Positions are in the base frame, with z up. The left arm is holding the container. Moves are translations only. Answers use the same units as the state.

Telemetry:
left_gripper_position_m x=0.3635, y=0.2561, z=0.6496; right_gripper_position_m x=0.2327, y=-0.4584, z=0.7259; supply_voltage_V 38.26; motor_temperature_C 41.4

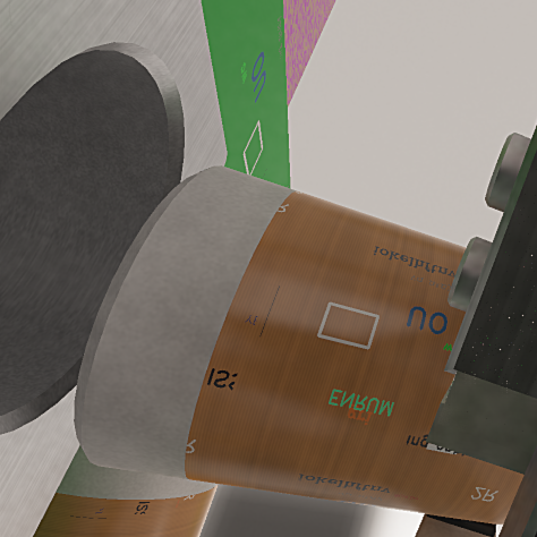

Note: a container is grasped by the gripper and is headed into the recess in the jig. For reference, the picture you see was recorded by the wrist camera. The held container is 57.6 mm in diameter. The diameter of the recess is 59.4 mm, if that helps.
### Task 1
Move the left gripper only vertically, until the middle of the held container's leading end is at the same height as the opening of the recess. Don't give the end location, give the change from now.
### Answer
x=0.0000, y=0.0000, z=-0.0092
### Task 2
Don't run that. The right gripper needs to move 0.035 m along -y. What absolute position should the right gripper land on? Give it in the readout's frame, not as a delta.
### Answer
x=0.2327, y=-0.4934, z=0.7259
